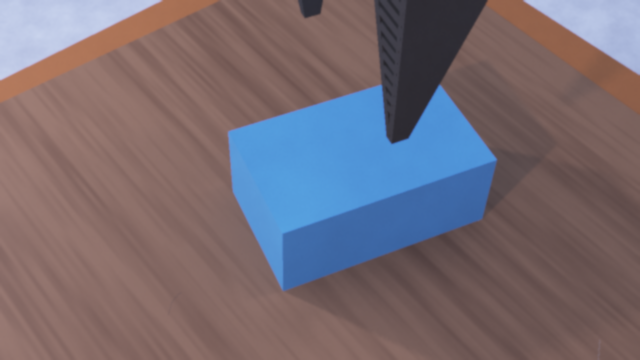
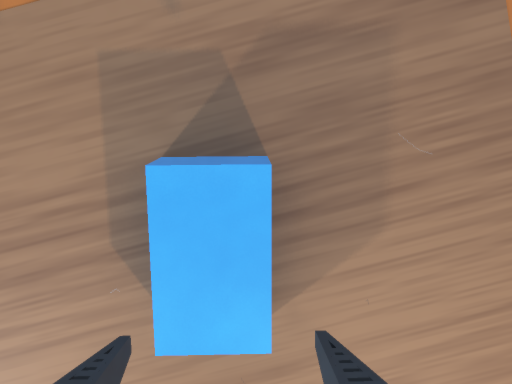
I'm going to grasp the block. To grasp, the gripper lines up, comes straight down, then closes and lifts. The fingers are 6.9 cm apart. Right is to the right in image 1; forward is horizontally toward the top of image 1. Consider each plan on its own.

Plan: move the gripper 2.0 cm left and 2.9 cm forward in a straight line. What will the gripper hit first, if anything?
Nothing

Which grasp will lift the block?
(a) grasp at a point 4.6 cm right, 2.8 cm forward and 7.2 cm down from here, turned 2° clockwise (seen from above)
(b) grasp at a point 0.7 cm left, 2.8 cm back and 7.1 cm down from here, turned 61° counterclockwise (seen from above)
(a)

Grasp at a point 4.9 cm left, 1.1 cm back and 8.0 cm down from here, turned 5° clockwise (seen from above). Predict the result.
The fingers miss it, and close on air.

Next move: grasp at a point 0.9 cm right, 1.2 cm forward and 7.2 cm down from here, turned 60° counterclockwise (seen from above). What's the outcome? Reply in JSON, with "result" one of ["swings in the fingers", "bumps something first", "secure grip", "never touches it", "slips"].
{"result": "bumps something first"}

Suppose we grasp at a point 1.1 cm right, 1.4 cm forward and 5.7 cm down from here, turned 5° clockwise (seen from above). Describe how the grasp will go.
It's held firmly, and lifts cleanly.

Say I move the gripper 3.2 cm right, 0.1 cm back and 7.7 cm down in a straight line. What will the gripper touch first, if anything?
The block

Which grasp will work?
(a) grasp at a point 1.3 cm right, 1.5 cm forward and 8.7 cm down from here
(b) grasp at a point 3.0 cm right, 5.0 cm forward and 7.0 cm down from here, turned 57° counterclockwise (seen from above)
(a)

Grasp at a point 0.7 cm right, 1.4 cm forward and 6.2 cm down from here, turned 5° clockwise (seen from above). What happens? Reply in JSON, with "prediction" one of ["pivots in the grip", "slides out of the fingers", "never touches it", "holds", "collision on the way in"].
{"prediction": "holds"}

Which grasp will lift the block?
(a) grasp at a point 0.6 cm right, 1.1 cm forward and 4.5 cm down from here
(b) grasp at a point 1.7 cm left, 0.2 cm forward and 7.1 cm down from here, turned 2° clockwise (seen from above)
(b)

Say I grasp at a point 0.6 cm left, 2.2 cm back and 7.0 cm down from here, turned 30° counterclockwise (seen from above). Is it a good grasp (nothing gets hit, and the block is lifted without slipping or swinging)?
No

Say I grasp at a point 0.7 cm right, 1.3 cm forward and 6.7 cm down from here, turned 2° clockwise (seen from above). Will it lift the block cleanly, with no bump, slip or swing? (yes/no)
yes

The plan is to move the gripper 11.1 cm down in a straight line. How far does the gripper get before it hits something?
About 5.5 cm

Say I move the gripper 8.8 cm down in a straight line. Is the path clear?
No
